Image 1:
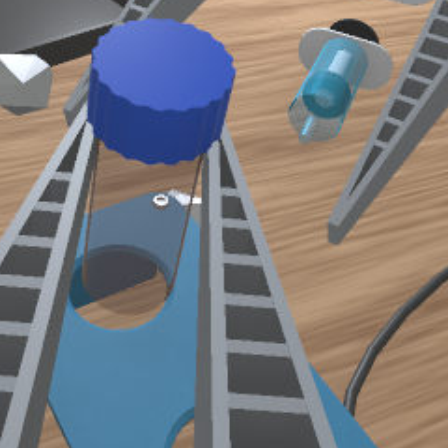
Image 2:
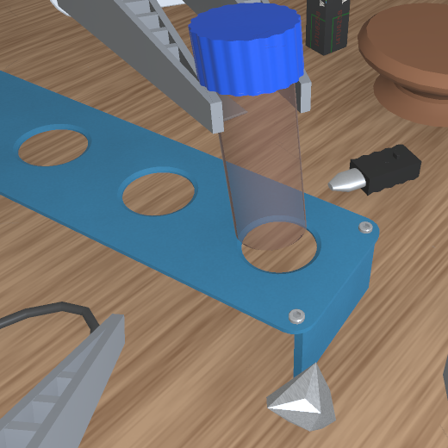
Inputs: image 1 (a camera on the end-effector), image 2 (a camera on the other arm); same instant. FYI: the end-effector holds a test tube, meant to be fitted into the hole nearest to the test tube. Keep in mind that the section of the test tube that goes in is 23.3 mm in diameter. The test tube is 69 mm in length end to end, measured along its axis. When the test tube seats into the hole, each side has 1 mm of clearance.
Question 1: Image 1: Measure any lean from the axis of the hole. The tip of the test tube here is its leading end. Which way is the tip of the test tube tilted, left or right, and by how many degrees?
Left, 2 degrees

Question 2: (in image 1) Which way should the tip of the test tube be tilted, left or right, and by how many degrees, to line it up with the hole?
Right, 2 degrees

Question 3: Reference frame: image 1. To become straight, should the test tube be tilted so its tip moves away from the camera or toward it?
It should be tilted so its tip moves toward the camera.

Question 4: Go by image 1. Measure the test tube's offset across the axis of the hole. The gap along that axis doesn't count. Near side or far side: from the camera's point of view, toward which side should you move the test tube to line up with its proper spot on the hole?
Far side

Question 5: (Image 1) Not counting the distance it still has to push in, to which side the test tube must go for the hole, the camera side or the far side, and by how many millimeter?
To the far side, 2 mm.

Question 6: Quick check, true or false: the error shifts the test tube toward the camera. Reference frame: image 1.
True

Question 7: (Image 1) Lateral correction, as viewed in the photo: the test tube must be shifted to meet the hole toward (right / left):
Left

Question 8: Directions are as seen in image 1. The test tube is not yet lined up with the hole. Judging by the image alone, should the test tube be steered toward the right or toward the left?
Toward the left
